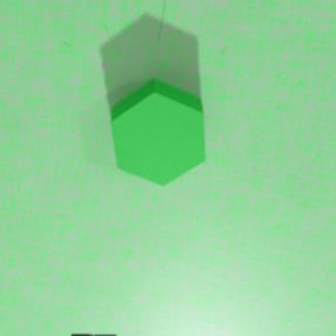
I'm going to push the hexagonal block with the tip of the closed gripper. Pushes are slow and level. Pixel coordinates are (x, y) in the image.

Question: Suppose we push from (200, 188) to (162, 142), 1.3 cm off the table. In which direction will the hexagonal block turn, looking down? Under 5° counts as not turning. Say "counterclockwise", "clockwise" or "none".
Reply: none
